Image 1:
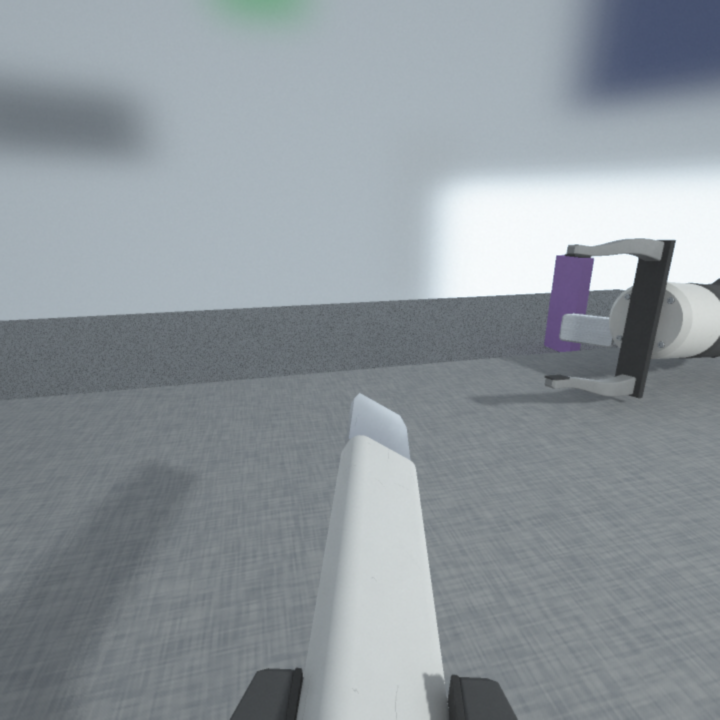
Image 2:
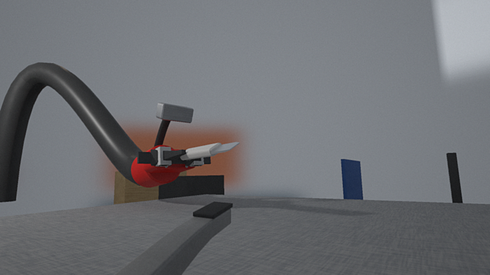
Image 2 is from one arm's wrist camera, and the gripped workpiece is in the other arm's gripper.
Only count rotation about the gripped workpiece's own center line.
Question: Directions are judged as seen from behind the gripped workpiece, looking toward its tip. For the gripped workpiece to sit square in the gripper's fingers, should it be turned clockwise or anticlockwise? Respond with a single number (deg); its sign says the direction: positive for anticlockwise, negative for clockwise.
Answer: 31
